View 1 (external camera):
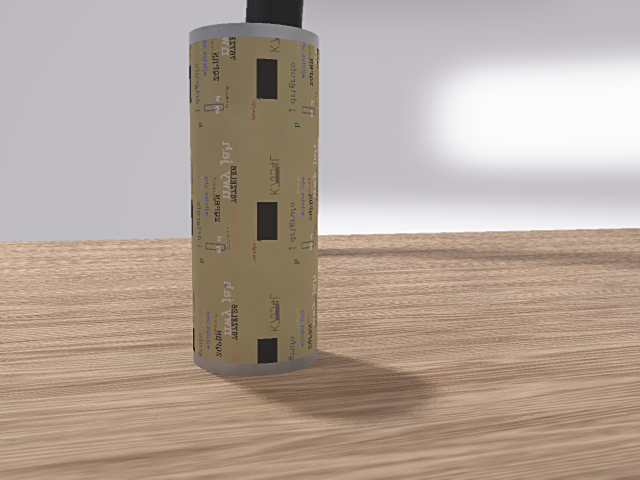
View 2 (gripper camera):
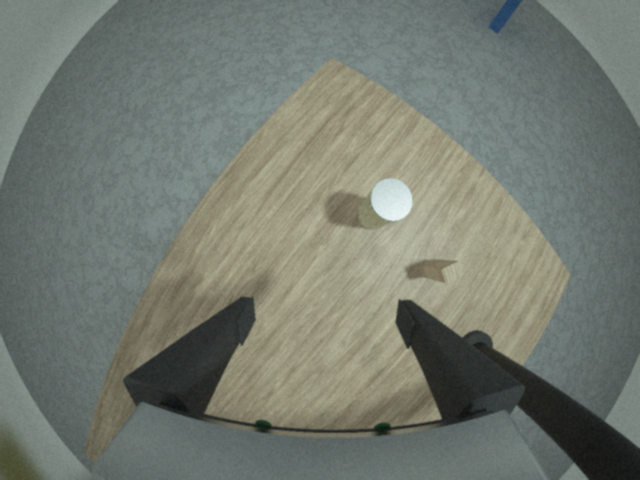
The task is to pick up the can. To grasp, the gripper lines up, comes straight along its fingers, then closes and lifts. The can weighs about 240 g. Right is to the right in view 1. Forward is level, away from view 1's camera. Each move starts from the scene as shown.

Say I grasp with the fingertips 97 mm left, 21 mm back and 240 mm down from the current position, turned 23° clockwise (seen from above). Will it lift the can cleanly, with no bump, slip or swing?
No.

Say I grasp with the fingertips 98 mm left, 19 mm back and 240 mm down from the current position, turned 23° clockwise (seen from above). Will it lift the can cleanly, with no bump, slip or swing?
No

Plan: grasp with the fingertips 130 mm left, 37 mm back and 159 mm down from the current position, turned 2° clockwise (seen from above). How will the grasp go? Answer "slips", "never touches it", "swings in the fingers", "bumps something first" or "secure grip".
secure grip

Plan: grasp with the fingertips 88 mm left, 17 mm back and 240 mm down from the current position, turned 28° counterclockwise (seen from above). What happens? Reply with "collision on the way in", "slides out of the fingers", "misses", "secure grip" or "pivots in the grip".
collision on the way in

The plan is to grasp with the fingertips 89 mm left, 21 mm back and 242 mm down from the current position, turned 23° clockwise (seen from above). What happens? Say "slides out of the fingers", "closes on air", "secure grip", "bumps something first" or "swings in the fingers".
closes on air

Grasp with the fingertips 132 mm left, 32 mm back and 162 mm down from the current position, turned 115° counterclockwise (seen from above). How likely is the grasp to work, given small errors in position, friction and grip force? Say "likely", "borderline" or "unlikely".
likely

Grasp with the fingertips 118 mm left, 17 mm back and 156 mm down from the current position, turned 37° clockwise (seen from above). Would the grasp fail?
No

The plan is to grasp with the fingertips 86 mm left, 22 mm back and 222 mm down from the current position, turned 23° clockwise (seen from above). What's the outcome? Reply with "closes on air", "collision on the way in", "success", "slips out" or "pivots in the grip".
closes on air

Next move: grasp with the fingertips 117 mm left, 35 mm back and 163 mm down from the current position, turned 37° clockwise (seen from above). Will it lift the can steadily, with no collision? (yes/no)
yes

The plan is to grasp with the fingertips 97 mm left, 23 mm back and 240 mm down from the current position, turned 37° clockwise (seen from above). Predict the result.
A finger catches its edge, and pushes it aside.

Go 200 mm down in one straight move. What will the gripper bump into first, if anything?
Nothing

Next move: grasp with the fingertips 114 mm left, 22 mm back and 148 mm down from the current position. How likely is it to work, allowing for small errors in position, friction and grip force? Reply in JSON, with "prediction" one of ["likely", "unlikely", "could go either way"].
{"prediction": "could go either way"}

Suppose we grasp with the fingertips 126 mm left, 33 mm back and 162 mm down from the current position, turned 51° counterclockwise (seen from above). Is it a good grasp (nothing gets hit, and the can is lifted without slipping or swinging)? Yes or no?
Yes

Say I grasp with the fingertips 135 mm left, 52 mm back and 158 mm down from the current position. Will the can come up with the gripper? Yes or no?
Yes
